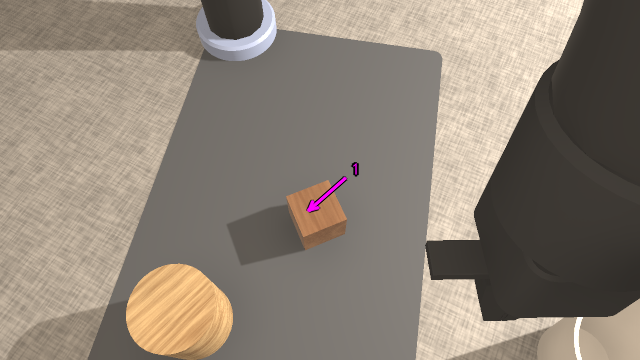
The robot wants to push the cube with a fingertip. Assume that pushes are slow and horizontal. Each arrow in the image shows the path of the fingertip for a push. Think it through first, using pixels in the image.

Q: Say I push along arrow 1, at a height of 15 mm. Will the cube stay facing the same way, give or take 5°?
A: Center of mass: [316, 215]
Path: [345, 178] to [309, 210]
Looking along the push, its line passes 10 mm right of the center of mass.
Pushing on the right turns it counterclockwise.
Answer: No.
